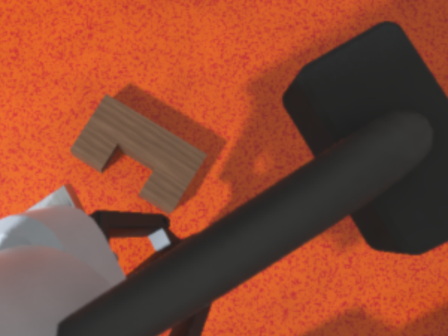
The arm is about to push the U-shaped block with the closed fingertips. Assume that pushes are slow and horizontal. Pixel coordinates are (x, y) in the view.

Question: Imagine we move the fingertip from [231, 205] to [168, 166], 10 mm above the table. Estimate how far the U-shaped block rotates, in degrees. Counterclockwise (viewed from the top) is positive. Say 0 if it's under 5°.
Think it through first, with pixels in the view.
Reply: In the view, it goes mostly left.
The center of mass is at [139, 151].
The push's line passes through the center of mass.
Pushing left, through the center of mass, slides it with almost no turn.
Answer: 0
